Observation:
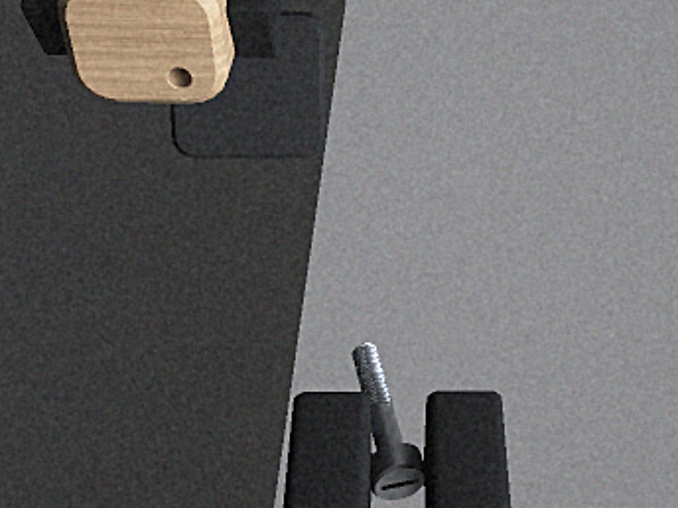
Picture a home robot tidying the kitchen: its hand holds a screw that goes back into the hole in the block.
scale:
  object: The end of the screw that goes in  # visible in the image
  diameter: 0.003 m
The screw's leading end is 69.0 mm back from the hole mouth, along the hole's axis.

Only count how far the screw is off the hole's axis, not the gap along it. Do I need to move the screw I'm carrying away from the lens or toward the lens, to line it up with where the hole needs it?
I need to move it away from the lens.
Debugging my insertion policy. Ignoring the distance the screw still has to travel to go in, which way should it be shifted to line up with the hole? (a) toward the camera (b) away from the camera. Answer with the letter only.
b
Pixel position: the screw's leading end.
(364, 351)
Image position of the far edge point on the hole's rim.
(177, 88)
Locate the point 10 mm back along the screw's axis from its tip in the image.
(382, 420)
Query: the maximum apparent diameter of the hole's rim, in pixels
24
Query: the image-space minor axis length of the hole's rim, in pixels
19
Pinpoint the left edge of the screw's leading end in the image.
(351, 351)
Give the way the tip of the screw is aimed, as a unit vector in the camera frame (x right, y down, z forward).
[-0.27, -0.60, 0.75]
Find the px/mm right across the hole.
6.0
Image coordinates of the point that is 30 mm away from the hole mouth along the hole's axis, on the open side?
(140, 180)
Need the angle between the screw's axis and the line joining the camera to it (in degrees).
48
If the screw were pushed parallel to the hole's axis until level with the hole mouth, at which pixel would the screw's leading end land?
(377, 58)
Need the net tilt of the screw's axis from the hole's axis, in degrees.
13
